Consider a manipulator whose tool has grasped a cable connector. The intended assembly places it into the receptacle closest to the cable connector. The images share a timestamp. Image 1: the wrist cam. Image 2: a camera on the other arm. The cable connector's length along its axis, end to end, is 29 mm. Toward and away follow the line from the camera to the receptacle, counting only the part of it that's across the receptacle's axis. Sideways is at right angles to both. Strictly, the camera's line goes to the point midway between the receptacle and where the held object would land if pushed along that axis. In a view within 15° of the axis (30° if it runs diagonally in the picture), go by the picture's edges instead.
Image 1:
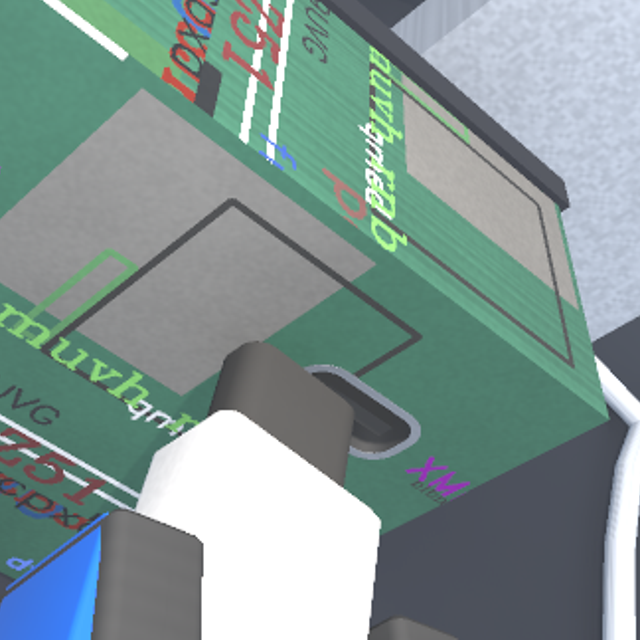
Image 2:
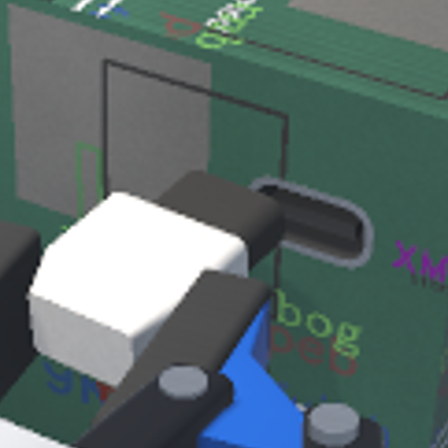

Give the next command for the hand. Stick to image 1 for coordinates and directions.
Tilt the cable connector's back end 7° to the right and 2° away from the viewer, pivoting on its tip. Roll it 2° clockwise, as seen from its back end. Shift the cable connector 6.0 mm to the right and 6.1 mm away from the viewer. Then push it straight in.
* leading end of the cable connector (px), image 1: [289, 387]
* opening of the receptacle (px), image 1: [348, 413]
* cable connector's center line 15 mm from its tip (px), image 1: [257, 530]
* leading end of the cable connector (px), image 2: [235, 205]
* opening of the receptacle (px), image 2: [309, 222]
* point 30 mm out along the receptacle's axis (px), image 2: [183, 366]
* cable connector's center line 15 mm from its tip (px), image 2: [160, 273]
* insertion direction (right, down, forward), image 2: [0.47, -0.54, 0.69]
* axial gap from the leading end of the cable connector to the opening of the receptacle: 2.0 mm
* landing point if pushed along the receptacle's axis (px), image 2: [243, 197]
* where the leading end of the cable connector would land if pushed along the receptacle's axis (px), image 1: [290, 370]

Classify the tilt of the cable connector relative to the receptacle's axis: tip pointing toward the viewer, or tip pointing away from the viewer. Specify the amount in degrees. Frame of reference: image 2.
toward, 6°

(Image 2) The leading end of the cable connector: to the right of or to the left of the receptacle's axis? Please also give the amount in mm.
left, 7.6 mm

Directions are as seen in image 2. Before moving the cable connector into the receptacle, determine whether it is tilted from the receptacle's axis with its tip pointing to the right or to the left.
right

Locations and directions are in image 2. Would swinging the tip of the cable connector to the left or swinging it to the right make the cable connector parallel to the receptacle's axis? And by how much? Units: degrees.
left, 4°
